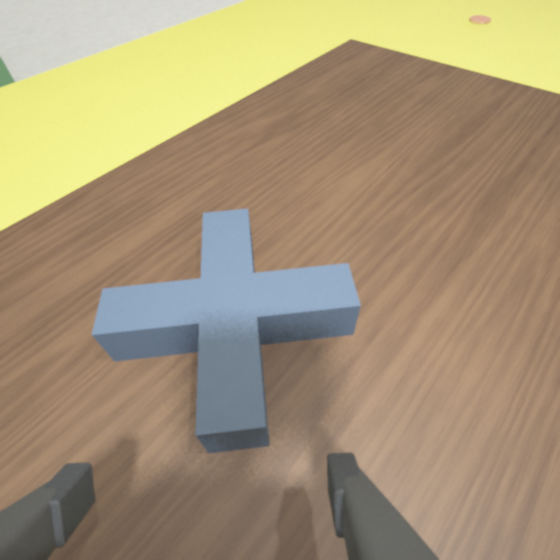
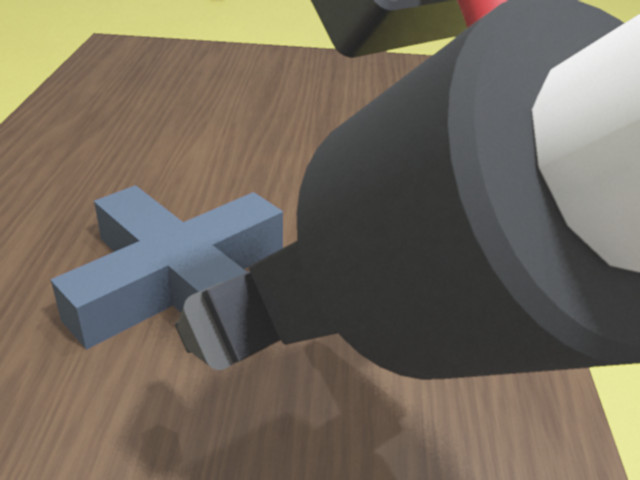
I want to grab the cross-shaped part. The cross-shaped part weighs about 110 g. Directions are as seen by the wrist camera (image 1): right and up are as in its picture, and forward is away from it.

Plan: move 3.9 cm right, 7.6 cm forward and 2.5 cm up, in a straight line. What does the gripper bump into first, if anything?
The cross-shaped part

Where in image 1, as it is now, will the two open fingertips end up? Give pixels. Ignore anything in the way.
[254, 342] and [388, 337]

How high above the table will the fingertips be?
-0.3 cm

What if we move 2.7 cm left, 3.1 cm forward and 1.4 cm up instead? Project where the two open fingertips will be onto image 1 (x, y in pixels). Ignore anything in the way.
[62, 395] and [240, 389]

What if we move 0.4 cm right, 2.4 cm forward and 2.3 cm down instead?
[143, 509] and [330, 502]

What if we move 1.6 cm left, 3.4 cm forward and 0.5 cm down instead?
[95, 445] and [270, 438]

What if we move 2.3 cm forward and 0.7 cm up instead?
[128, 425] and [318, 418]
